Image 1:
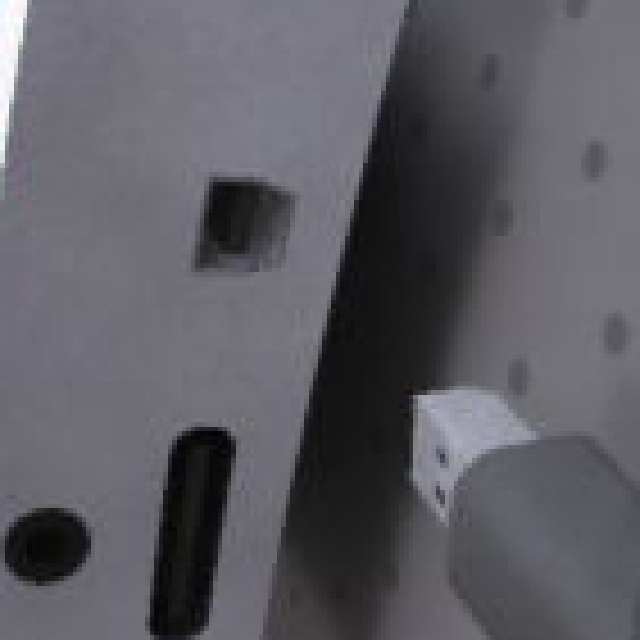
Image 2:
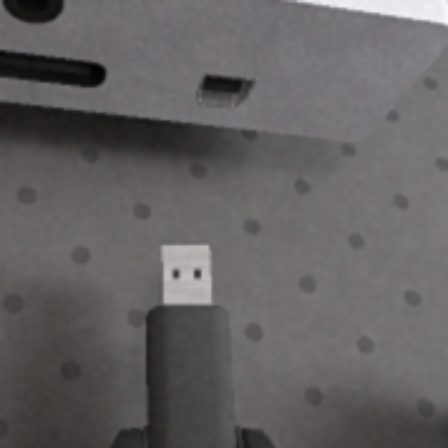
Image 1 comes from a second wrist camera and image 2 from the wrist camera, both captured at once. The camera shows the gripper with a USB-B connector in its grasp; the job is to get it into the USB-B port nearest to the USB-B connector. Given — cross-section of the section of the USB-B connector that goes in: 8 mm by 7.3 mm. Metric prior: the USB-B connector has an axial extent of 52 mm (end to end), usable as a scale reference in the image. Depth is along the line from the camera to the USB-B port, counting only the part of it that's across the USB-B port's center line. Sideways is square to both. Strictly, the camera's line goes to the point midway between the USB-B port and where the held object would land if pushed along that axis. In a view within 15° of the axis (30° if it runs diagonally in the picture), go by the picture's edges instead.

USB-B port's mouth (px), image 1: [244, 227]
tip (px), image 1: [453, 429]
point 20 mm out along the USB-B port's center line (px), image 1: [312, 325]
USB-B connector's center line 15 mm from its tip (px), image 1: [539, 535]
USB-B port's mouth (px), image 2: [223, 91]
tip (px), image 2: [184, 252]
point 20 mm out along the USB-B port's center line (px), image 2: [229, 187]
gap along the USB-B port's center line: 27.6 mm
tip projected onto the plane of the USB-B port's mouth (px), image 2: [180, 122]
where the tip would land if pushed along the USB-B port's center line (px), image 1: [338, 283]
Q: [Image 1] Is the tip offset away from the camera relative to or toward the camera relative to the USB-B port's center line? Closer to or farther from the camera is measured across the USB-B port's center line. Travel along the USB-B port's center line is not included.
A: away
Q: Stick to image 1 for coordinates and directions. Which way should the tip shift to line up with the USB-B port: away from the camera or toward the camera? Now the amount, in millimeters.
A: 11.3 mm toward
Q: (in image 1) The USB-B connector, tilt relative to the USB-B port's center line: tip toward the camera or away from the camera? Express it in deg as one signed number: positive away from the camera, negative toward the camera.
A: 0
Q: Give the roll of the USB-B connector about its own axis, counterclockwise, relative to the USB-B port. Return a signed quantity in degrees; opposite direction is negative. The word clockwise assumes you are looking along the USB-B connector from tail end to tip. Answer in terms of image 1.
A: 11
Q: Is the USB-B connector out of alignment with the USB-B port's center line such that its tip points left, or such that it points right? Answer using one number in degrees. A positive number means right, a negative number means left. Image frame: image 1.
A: 0
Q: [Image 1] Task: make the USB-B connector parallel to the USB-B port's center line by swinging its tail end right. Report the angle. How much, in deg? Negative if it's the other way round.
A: 0
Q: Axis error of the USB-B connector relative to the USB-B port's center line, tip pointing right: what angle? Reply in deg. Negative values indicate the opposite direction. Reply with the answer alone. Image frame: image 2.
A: 0
